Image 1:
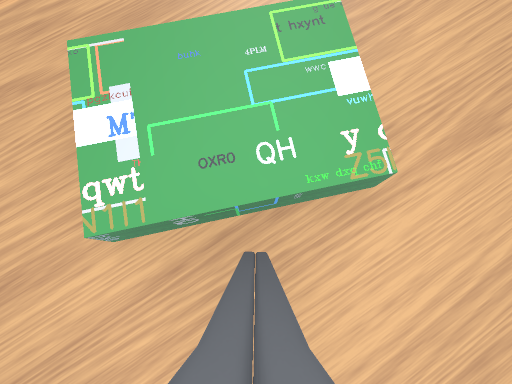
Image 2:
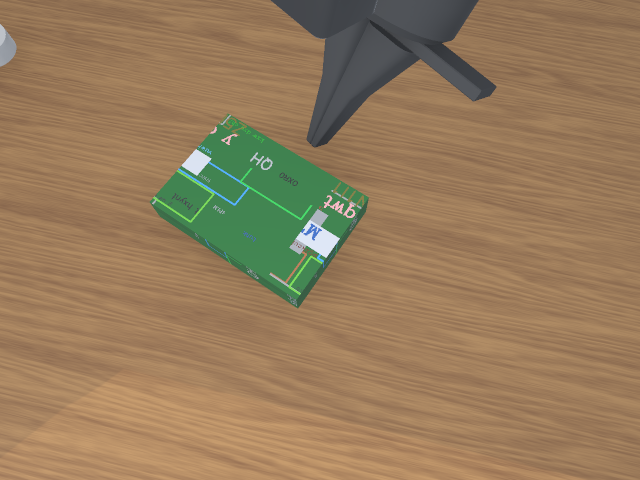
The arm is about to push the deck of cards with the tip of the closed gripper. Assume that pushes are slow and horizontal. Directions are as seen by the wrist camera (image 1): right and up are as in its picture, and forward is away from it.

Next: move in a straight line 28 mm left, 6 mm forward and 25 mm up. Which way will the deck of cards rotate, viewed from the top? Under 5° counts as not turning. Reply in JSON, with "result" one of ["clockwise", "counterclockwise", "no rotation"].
{"result": "clockwise"}

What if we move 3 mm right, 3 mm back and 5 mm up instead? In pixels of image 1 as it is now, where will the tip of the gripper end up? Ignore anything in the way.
(265, 254)

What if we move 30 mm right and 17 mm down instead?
(348, 319)

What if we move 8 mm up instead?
(255, 243)
